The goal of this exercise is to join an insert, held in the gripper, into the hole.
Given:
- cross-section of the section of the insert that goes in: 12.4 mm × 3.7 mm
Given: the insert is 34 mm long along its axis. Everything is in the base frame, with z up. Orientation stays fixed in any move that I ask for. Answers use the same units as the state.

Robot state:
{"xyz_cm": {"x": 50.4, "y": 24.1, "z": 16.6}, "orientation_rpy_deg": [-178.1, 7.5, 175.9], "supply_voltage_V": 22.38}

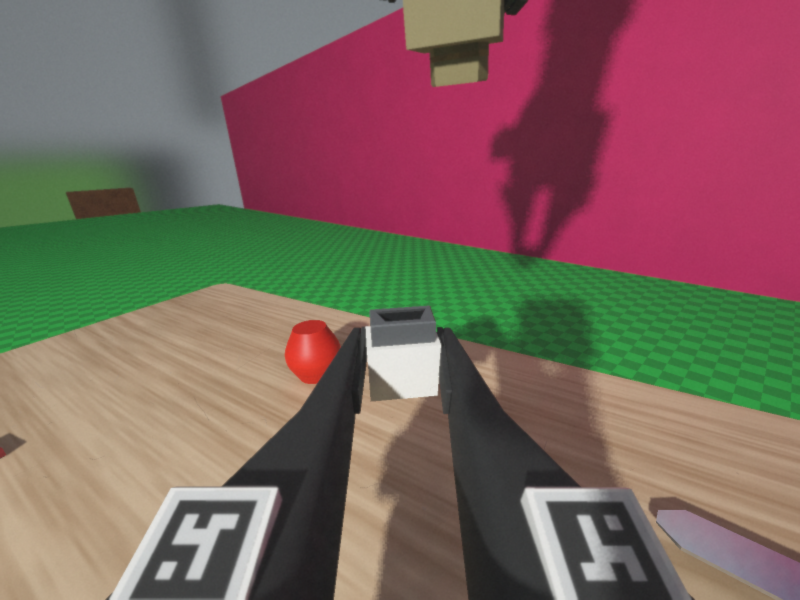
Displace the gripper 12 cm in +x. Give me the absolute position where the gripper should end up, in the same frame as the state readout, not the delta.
{"x": 62.4, "y": 24.1, "z": 16.6}
